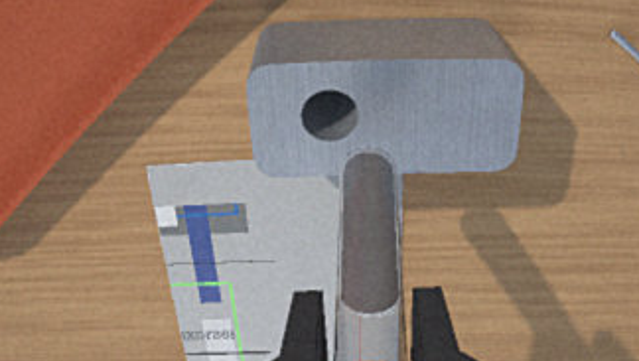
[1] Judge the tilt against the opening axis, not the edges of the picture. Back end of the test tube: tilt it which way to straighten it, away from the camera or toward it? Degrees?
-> Toward the camera, 9.4°
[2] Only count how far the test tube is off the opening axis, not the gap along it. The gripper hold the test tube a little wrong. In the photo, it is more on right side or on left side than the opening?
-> Right side
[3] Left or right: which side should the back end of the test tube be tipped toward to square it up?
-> Right
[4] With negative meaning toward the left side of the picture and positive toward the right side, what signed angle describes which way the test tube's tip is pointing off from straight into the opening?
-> +2.6°
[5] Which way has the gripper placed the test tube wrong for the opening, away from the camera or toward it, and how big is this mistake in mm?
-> Away from the camera, 9.7 mm.
